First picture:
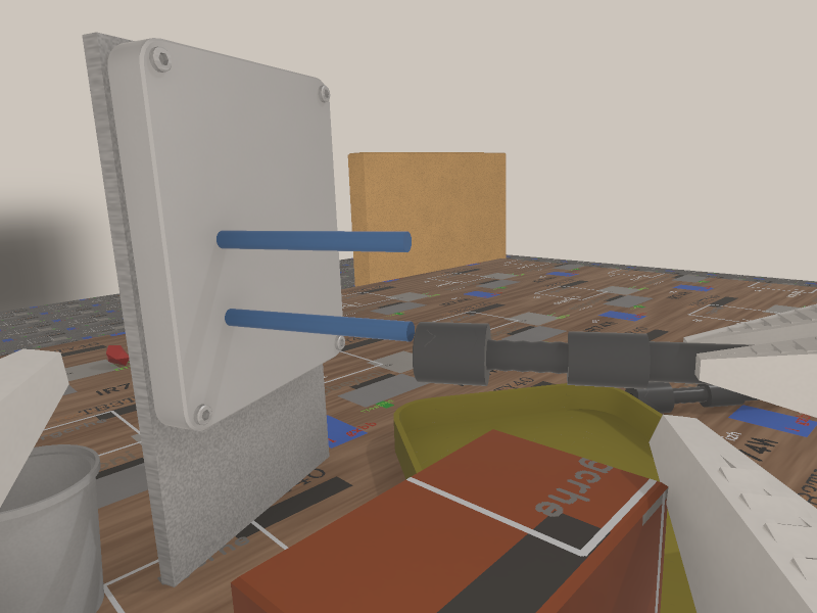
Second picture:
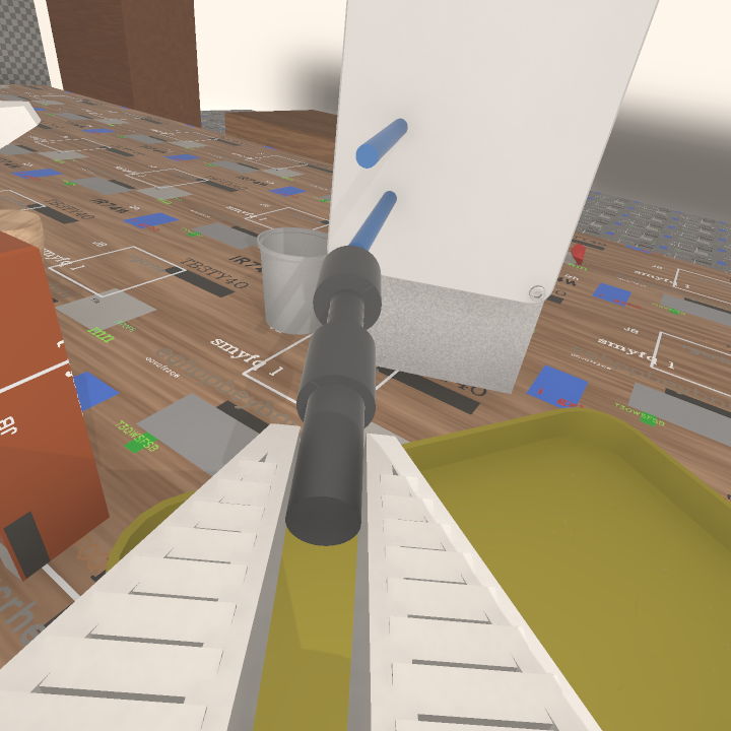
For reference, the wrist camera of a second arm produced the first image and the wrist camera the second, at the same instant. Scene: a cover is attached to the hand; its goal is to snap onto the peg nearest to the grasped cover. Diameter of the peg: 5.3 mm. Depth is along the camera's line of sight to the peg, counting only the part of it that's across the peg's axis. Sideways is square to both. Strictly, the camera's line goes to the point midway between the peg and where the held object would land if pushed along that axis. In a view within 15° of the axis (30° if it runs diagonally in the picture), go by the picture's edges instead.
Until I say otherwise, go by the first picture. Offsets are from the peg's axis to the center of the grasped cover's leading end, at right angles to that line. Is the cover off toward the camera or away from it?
away
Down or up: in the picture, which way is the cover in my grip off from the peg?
down
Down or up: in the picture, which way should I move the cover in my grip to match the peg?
up
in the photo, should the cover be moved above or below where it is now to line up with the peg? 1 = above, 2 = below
1
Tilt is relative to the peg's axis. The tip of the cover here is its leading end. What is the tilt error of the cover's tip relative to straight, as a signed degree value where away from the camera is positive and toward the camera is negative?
-10°
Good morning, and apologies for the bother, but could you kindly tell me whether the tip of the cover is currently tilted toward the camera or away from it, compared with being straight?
Toward
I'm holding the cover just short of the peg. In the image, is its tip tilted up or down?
Down
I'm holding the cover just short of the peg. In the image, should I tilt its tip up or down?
Up
